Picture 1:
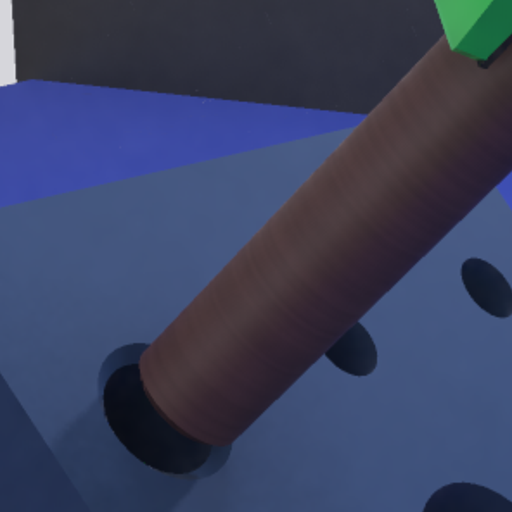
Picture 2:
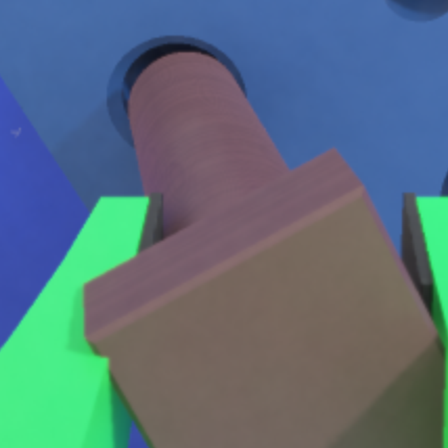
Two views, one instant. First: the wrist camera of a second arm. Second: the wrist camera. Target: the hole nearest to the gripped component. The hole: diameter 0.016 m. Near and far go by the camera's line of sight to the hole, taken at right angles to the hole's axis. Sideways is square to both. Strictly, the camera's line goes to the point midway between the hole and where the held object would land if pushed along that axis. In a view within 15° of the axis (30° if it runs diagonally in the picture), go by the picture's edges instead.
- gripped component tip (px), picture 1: [182, 403]
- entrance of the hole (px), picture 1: [166, 410]
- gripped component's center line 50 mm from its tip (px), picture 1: [466, 115]
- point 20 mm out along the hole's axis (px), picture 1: [256, 322]
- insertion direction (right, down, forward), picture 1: [-0.58, 0.42, 0.69]
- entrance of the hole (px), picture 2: [176, 100]
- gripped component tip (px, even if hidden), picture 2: [184, 105]
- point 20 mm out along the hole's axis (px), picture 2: [162, 168]
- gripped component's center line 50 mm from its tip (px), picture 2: [231, 225]
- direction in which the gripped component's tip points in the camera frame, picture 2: [-0.21, -0.15, 0.97]
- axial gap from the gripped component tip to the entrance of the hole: 2 mm
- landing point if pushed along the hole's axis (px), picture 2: [185, 99]
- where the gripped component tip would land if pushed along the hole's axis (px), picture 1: [174, 411]

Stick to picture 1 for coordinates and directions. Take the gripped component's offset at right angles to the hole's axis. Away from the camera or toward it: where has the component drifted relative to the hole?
Away from it

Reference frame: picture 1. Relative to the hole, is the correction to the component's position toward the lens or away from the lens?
Toward the lens

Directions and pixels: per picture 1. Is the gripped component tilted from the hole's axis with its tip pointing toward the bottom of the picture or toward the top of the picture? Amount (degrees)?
down, 1 degree

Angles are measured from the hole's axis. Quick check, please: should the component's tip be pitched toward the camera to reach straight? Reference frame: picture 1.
No

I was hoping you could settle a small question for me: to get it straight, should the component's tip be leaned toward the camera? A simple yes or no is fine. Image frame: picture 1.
No

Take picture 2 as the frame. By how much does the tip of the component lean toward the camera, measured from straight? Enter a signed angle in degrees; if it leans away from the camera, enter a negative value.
-13°
